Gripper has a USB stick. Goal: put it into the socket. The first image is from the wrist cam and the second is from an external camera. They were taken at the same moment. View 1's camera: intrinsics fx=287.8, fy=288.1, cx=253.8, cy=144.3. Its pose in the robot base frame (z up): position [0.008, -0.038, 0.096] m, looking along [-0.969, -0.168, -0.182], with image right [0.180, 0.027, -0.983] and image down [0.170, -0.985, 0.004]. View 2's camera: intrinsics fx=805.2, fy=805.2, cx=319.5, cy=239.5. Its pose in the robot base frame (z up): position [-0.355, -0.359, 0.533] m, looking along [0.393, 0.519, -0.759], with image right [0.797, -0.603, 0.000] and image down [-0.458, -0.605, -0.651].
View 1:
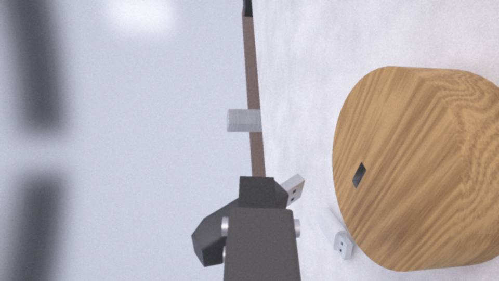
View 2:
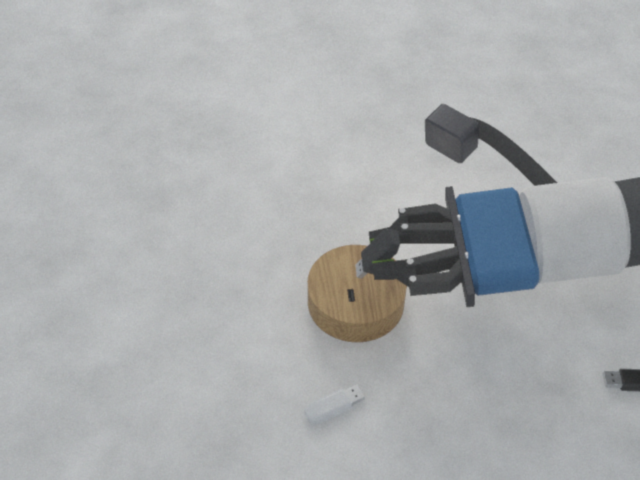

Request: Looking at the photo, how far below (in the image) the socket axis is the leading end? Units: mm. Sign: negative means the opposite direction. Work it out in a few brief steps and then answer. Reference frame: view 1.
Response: Leading end at (299, 185), socket at (358, 175)
Gap along the axis ≈ 29.3 mm
Pushed straight in, it lands at (362, 183)
Its miss has a component of 8.1 px toward the bottom of the picture
Scale that way ≈ 2.26 px/mm
Offset = 8.1 / 2.26 = 3.6 mm
=> 3.6
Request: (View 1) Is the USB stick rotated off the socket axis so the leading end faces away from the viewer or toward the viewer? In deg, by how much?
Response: 17° away
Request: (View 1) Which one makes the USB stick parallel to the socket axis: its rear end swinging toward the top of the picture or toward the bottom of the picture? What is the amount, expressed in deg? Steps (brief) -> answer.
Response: Leading end at (299, 185)
30 mm back along its center line: (242, 222)
If it were straight, that would be at (228, 187)
The difference has a component of 34.0 px toward the bottom of the picture
At about 2.63 px/mm, that's 34.0 / 2.63 = 12.9 mm
Its rear end leans asin(12.9 / 30) = 25° that way, so its leading end points toward the top of the picture
=> 25° up
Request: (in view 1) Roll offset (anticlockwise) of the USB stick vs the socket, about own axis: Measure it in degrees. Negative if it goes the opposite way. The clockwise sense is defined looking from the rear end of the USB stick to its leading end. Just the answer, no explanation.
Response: -1
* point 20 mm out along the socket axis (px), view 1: (317, 176)
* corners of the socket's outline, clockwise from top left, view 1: (361, 161), (366, 170), (356, 189), (351, 180)
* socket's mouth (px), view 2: (351, 295)
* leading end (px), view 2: (358, 271)
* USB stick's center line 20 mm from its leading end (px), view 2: (373, 257)
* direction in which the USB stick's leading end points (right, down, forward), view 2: [-0.51, 0.54, 0.67]
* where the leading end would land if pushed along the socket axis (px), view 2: (357, 294)
